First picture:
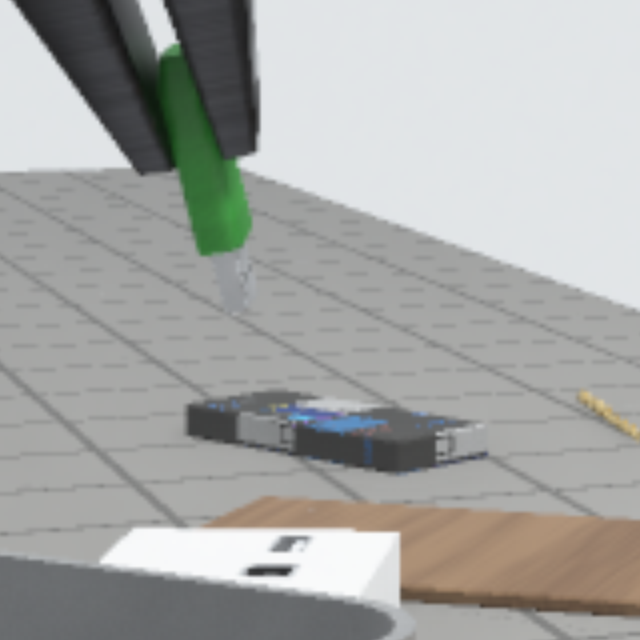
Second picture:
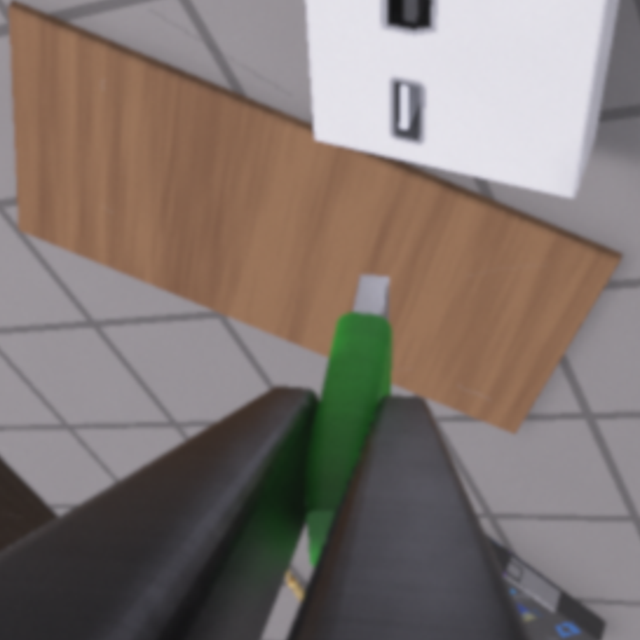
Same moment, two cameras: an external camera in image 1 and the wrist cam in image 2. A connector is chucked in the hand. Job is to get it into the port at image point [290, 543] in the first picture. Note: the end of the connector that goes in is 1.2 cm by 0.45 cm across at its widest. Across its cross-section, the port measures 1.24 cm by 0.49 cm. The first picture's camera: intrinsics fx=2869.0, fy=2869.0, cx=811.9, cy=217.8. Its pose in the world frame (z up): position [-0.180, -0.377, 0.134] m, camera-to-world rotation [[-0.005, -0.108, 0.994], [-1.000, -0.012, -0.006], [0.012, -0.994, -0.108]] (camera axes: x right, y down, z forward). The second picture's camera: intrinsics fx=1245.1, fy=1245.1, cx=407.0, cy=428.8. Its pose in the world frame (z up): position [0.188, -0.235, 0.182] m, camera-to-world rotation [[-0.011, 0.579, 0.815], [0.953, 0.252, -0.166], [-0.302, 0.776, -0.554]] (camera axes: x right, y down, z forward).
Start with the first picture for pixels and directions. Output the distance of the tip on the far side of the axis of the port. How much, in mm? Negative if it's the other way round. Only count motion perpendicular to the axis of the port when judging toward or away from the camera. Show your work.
The first picture: tip at (241, 304), port at (290, 543)
The second picture: tip at (375, 305), port at (407, 111)
Let g be the gap along the axis, d the offset away from the first picture's camera, and s the offset to the right in the first picture
s ≈ -8.3 mm
In the first picture it looks 43.4 mm out along the axis: 0.98 g + 0.22 d = 43.4
In the second picture it looks 8.4 mm across the axis (right is positive): 0.49 d - 0.87 s = 8.4
Solving: g = 43.7 mm, d = 2.4 mm
Final answer: 2.4
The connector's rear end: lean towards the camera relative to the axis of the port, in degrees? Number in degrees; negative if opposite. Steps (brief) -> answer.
If it were straight, the connector would be seen about 82° from end-on
It's seen about 76° from end-on
Its rear end leans 82 - 76 = 6° closer to the camera, so its tip points farther from the camera
Final answer: 6
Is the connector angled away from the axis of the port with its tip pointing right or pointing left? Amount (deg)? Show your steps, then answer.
Tip at (241, 304)
30 mm back along its center line: (202, 145)
If it were straight, that would be at (240, 138)
The difference has a component of 37.4 px left
At about 5.7 px/mm, that's 37.4 / 5.7 = 6.6 mm
Its rear end leans asin(6.6 / 30) = 13° that way, so its tip points right
Final answer: Right, 13°
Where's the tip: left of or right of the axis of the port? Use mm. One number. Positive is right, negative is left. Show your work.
Tip at (241, 304), port at (290, 543)
Gap along the axis ≈ 43.9 mm
Pushed straight in, it lands at (244, 542)
Its miss has a component of 46.4 px left
Scale that way ≈ 5.58 px/mm
Offset = 46.4 / 5.58 = 8.3 mm
Final answer: -8.3
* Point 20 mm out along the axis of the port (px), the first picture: (289, 435)
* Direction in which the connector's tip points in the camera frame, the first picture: [0.18, 0.95, 0.26]
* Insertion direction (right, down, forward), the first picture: [-0.01, 0.99, 0.11]
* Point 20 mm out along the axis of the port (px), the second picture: (371, 187)
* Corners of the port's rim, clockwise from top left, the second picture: (394, 80), (421, 86), (420, 141), (394, 135)
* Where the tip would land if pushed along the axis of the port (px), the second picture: (454, 125)
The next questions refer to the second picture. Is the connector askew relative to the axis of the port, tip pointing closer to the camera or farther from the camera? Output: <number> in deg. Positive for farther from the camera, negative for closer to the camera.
12
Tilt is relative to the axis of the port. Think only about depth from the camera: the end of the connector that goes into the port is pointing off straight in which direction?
Away from the camera
